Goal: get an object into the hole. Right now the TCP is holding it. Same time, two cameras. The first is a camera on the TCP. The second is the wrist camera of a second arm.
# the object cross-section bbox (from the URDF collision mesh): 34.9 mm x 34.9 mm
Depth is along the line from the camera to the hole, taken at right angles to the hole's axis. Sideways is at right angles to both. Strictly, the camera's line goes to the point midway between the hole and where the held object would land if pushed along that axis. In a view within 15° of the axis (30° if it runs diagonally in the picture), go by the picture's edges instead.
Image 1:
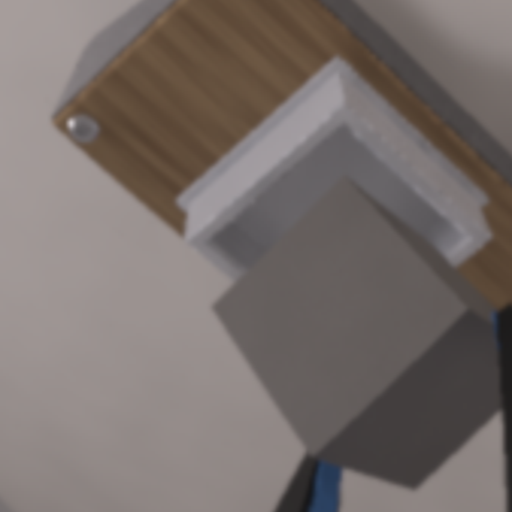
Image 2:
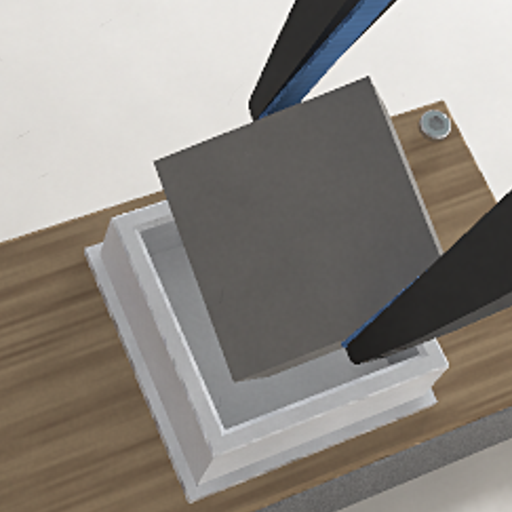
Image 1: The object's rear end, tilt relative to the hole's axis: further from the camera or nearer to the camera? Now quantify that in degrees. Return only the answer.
15° further

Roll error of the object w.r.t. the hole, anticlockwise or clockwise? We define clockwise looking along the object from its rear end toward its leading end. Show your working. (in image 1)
Across its leading end, its midline runs from (265,335) to (391,211)
Matched to the hole, that would run from (268,336) to (388,210)
So it's rolled about 3° clockwise
Answer: clockwise

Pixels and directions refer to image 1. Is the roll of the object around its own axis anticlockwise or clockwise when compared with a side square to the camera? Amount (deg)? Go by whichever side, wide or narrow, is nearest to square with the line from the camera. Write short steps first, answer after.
Across its leading end, its midline runs from (265,335) to (391,211)
Square to the camera, that would run from (256,328) to (398,220)
So it's rolled about 12° anticlockwise
Answer: 12° anticlockwise

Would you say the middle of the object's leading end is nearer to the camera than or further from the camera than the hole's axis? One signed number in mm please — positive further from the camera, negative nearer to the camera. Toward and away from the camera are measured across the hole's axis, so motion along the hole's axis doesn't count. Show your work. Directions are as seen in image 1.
Image 1: leading end at (327,275), hole at (340,242)
Image 2: leading end at (328,241), hole at (280,291)
Let g be the gap along the axis, d the offset away from image 1's camera, and s the offset to the right in image 1
s ≈ -3.3 mm
In image 1 it looks 6.0 mm out along the axis: 0.53 g + 0.85 d + 0.01 s = 6.0
In image 2 it looks 2.8 mm across the axis (right is positive): -0.97 d + 0.25 s = 2.8
Solving: g = 17.4 mm, d = -3.7 mm
Answer: -3.7
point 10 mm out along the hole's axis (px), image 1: (344,268)
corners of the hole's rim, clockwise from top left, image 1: (210,242), (343,127), (467,239), (337,343)
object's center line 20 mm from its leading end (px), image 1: (382,342)
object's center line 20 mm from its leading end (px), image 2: (315,234)
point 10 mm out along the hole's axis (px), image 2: (293,269)
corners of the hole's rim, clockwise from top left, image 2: (139,229), (330,166), (421,352), (225,428)
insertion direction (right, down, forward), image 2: [-0.23, 0.49, 0.84]
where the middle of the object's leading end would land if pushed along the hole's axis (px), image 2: (305,280)
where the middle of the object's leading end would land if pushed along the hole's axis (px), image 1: (322,229)

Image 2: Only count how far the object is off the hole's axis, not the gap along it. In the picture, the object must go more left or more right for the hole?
More left

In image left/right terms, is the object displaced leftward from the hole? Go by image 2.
No

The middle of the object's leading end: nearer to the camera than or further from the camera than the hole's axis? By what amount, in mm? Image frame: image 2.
4.2 mm further

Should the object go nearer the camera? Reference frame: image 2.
Yes
